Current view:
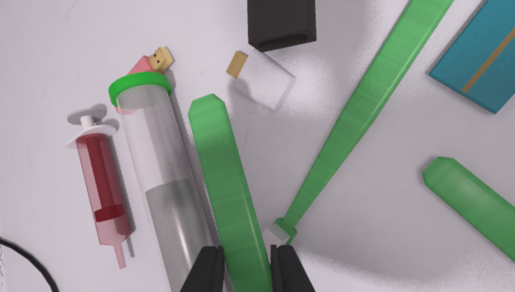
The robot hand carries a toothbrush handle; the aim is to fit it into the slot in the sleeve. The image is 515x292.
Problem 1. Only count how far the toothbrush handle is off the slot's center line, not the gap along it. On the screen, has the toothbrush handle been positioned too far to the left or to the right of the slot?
It has been positioned too far to the left.
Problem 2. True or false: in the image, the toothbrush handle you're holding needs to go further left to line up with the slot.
False
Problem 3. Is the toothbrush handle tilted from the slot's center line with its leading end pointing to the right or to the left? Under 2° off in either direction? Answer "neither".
Left
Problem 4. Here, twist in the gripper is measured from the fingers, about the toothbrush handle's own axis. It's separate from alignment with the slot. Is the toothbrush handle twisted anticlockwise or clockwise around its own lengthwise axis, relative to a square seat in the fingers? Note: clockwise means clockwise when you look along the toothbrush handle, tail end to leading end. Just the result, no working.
Anticlockwise
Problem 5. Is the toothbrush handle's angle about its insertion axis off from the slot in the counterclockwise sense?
No.
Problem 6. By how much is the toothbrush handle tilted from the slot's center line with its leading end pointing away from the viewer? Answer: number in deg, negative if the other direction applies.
+6
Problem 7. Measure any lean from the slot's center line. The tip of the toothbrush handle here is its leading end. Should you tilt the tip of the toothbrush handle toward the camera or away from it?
toward
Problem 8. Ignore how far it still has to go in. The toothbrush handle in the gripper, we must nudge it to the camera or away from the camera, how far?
To the camera, 18.4 mm.
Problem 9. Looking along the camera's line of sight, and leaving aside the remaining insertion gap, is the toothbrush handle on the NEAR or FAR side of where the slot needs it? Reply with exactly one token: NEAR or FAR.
FAR
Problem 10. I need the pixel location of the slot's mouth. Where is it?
[282, 41]
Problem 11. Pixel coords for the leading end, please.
[203, 97]
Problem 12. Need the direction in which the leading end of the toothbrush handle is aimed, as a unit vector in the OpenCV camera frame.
[-0.28, -0.95, 0.17]
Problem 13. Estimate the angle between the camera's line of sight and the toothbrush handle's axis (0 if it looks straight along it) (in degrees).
70°
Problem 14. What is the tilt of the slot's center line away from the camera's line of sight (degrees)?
68°
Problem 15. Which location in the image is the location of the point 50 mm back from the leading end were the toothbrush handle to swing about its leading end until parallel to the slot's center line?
[205, 245]
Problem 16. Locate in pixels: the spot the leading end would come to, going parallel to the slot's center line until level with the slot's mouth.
[202, 63]
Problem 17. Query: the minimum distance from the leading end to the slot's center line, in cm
3.17 cm
